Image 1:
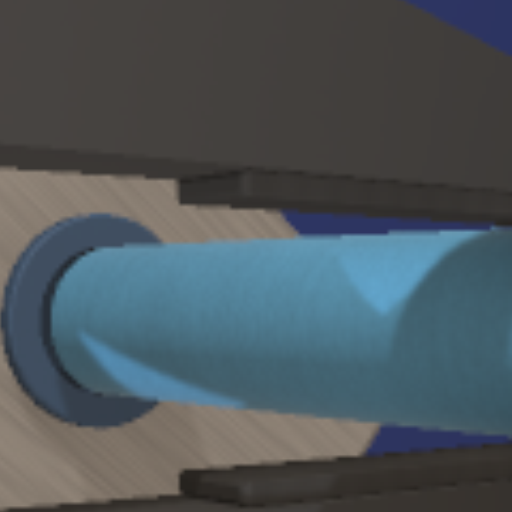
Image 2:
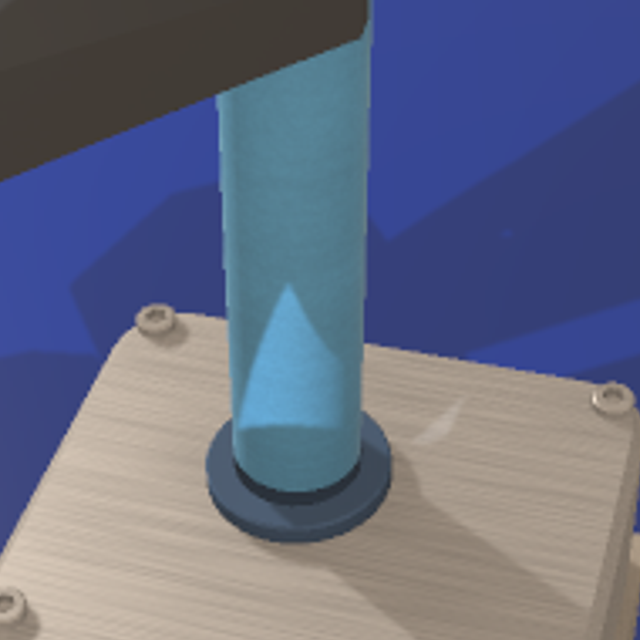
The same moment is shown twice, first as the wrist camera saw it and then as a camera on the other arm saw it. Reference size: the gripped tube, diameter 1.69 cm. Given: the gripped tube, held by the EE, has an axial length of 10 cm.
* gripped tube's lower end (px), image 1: (113, 320)
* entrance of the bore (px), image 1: (104, 320)
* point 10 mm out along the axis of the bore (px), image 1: (140, 320)
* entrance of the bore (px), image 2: (298, 457)
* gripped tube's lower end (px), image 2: (297, 444)
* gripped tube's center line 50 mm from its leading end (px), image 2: (294, 138)
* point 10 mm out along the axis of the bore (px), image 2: (294, 405)
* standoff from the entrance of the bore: 2.6 mm
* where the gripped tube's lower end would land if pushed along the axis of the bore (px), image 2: (298, 457)
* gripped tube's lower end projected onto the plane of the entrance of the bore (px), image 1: (104, 320)
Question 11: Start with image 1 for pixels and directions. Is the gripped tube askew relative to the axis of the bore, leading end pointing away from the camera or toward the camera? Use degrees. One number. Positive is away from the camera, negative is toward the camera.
-3
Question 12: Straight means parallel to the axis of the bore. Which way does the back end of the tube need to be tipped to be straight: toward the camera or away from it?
The back end needs to be tipped toward the camera.
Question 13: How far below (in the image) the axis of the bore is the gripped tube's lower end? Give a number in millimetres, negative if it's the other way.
0.0
